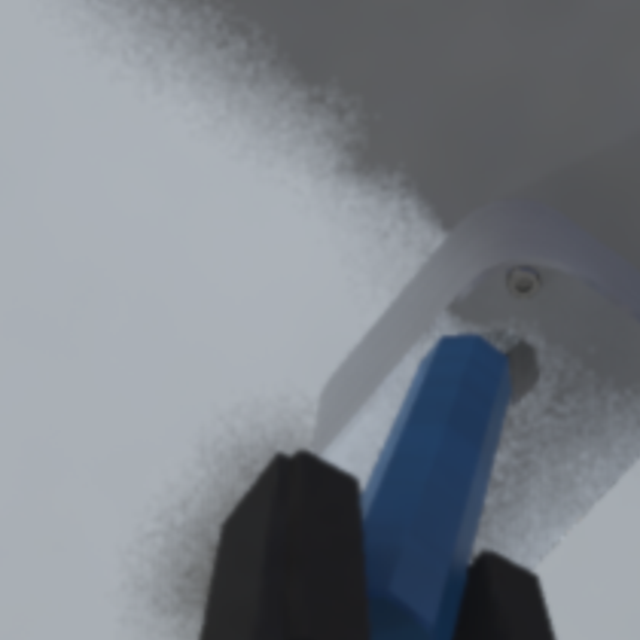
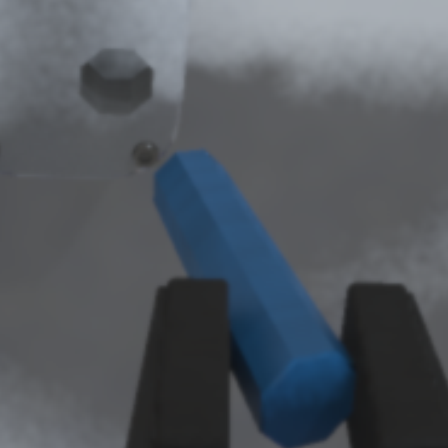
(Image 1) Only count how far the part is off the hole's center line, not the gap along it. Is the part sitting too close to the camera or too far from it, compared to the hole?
Too close
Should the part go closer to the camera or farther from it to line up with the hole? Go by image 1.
Farther
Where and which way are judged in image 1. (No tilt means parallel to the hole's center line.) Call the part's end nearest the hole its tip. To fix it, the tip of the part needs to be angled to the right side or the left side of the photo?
It needs to be angled to the left side.
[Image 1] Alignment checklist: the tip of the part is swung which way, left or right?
right
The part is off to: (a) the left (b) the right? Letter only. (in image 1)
a
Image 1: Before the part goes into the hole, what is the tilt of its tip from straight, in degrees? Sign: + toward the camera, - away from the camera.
-6°
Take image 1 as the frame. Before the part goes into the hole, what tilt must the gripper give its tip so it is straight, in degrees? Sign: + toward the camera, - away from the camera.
+6°
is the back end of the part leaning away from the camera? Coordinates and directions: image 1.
no
